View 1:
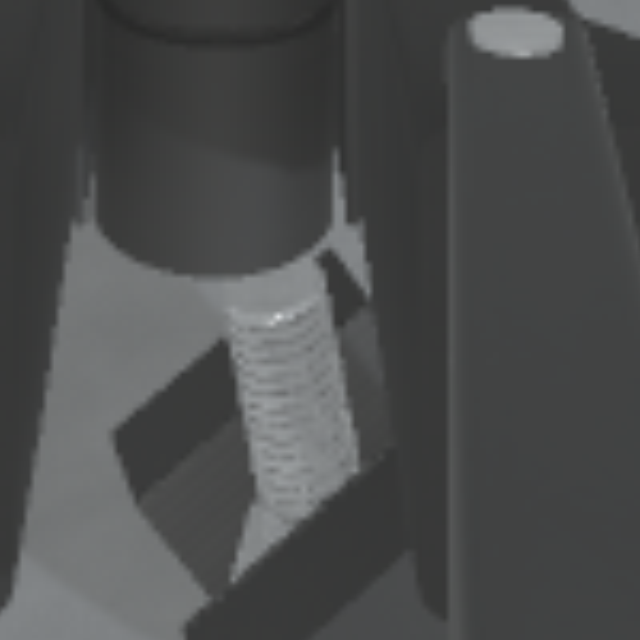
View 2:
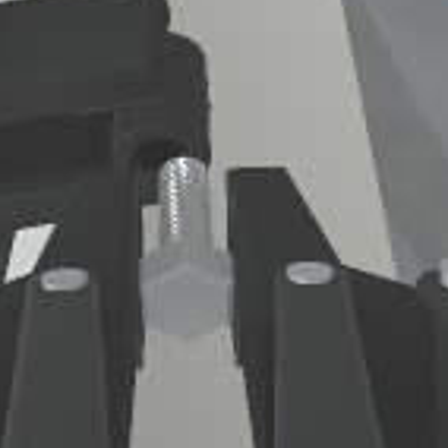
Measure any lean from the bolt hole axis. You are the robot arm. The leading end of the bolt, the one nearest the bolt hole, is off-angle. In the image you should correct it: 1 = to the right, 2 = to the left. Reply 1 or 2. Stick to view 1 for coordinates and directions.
1

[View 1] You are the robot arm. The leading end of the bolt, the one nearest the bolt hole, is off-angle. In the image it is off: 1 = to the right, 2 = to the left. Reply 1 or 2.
2

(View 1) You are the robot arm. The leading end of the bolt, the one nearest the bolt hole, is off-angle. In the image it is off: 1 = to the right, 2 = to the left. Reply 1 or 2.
2

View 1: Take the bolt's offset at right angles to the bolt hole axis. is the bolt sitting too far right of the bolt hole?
yes

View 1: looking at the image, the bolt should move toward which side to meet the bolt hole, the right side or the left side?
the left side

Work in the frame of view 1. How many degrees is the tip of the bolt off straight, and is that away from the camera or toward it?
4°, toward the camera

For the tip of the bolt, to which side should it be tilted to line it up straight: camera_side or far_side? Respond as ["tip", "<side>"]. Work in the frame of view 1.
["tip", "far_side"]

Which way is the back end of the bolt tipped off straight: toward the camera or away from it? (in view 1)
The back end is tipped away from the camera.

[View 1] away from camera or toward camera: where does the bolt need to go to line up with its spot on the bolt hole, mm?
toward camera, 5 mm
